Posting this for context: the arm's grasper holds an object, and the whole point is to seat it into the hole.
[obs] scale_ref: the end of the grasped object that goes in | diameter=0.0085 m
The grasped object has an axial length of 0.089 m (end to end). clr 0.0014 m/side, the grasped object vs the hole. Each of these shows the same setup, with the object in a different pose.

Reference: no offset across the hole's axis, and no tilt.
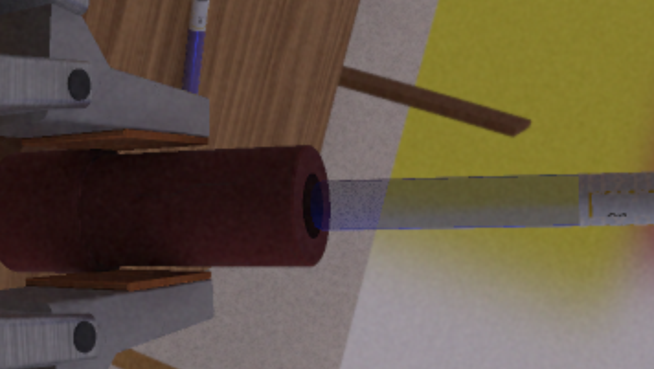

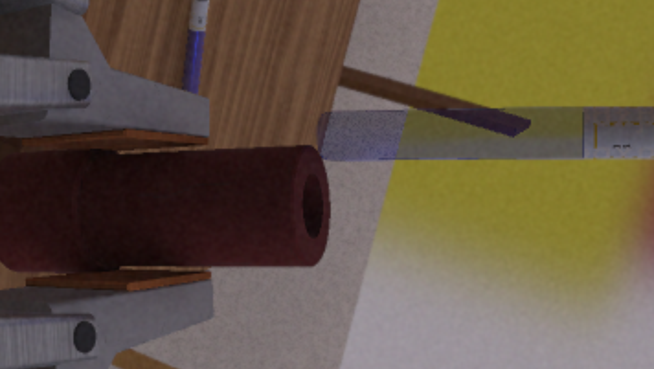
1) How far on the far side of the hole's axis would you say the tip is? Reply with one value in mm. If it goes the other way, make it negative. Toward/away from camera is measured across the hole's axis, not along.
1.0

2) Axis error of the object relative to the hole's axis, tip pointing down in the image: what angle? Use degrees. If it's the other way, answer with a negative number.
-1.2
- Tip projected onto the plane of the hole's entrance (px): (312, 136)
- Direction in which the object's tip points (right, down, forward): [-0.99, 0.00, 0.16]

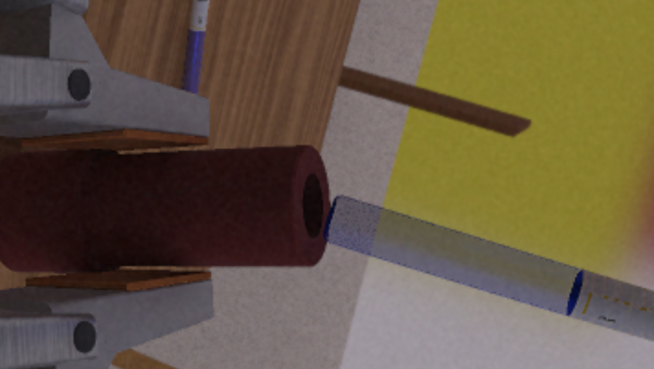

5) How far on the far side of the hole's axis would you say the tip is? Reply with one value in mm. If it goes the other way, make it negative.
0.6

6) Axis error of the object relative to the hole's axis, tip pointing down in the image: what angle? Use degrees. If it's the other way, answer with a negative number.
-18.4
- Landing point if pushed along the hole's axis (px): (314, 217)
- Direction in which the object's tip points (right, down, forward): [-0.96, -0.30, 0.00]

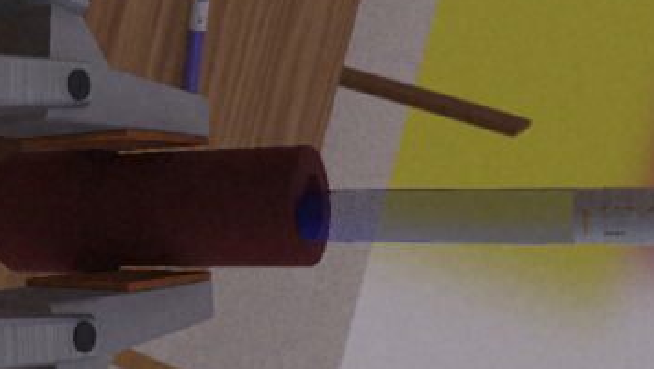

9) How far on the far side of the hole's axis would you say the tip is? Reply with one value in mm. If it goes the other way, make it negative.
-5.3

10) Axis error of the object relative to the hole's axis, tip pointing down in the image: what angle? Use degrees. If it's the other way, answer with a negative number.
-1.1
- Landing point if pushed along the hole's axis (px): (303, 215)
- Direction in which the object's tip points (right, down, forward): [-0.96, 0.00, 0.27]

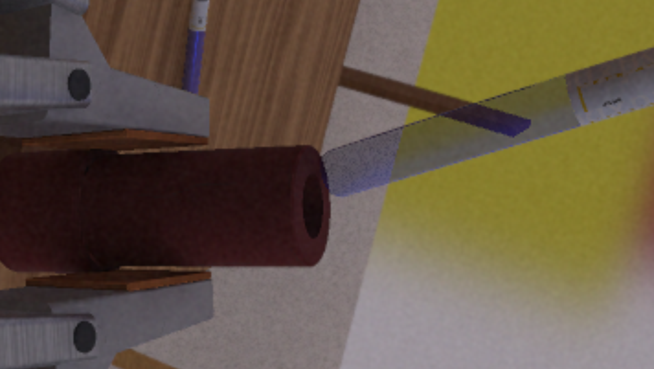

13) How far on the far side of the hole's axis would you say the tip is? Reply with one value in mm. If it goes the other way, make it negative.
2.8

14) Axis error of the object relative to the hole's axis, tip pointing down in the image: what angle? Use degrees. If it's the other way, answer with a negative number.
13.8
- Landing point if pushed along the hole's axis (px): (317, 175)
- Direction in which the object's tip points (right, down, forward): [-0.90, 0.26, 0.35]

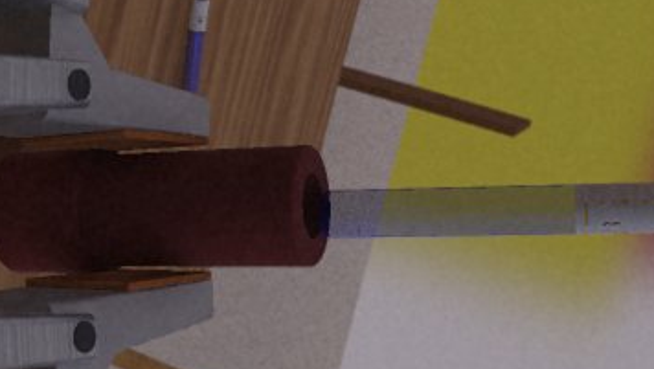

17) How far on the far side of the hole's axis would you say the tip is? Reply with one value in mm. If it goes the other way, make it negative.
6.5

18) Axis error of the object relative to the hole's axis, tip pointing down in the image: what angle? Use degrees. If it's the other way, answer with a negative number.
0.0
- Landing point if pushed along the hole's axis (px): (324, 214)
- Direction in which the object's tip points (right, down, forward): [-0.98, 0.02, 0.18]

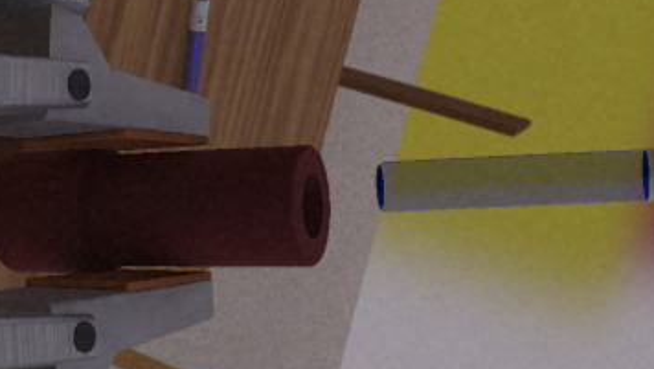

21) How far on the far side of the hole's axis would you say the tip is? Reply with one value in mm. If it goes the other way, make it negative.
-0.7

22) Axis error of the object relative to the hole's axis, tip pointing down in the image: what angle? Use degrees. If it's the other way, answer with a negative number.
1.3
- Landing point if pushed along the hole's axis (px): (311, 189)
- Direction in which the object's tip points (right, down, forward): [-0.99, 0.04, 0.12]

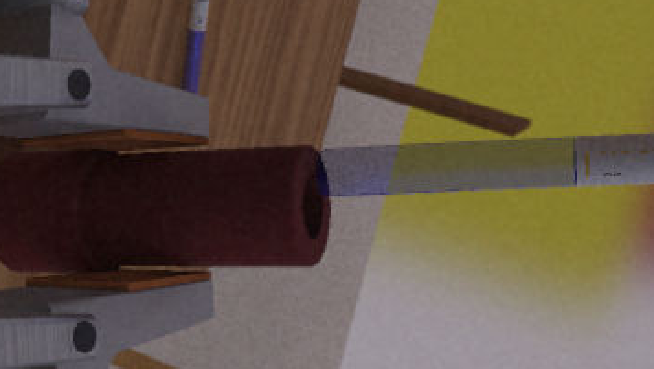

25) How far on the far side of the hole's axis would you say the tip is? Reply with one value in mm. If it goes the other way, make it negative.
4.3

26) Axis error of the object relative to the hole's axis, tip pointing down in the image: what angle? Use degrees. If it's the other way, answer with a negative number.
1.0
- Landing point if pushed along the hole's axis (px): (320, 173)
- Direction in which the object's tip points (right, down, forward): [-0.99, 0.04, 0.14]
